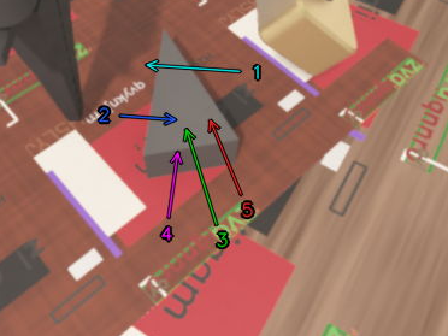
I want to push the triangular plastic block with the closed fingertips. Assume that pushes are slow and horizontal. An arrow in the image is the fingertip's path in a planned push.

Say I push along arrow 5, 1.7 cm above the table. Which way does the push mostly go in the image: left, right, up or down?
up

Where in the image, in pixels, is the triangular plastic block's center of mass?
[181, 116]

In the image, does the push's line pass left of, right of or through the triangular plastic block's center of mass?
Right of it

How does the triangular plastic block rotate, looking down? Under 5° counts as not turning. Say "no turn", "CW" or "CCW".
CCW
